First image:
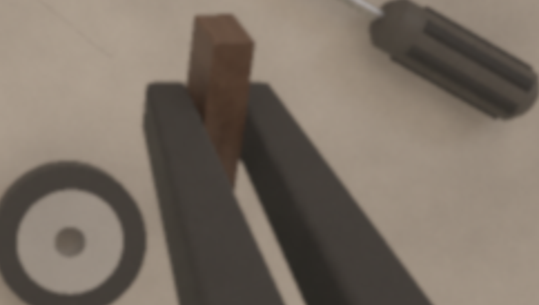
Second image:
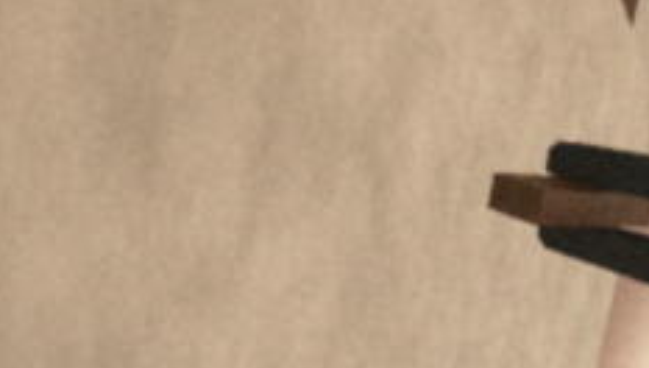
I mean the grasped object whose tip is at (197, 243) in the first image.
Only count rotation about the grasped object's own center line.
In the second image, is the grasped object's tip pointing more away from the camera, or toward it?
toward
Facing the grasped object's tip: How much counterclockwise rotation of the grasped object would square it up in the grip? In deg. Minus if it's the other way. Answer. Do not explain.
5
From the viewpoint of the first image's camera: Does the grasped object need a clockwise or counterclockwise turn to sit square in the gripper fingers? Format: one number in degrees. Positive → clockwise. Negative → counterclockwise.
5
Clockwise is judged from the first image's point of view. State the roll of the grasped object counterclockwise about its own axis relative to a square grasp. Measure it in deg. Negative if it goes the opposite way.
5
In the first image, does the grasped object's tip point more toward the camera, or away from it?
away
